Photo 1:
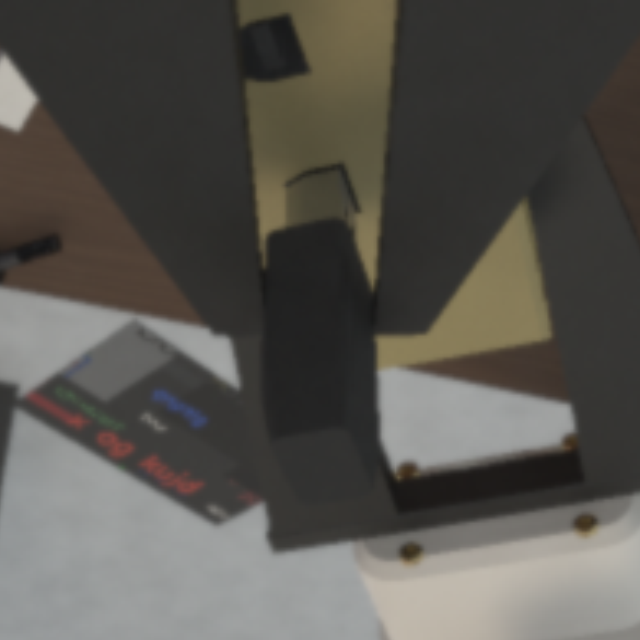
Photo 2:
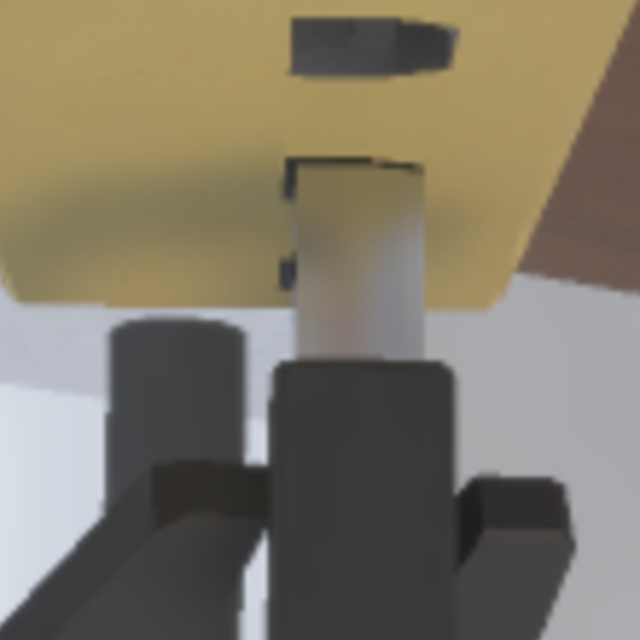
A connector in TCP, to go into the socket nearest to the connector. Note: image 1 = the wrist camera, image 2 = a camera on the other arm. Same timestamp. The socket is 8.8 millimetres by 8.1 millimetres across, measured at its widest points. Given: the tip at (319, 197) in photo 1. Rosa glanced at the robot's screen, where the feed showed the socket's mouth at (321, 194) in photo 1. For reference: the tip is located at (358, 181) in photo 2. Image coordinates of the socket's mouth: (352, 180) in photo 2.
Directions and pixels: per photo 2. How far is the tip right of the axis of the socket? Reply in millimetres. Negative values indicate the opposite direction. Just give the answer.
0
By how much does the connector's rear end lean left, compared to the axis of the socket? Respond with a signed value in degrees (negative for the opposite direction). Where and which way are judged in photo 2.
0
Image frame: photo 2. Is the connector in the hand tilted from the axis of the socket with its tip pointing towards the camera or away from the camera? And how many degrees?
0 degrees
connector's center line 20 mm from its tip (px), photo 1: (321, 313)
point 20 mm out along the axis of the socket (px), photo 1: (323, 310)
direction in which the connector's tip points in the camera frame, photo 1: [0.00, -0.79, 0.61]
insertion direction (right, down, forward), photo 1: [0.00, -0.79, 0.61]
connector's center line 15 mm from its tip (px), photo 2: (358, 436)
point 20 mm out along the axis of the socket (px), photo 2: (352, 521)
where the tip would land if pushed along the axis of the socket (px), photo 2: (358, 179)
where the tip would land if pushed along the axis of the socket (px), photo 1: (319, 196)
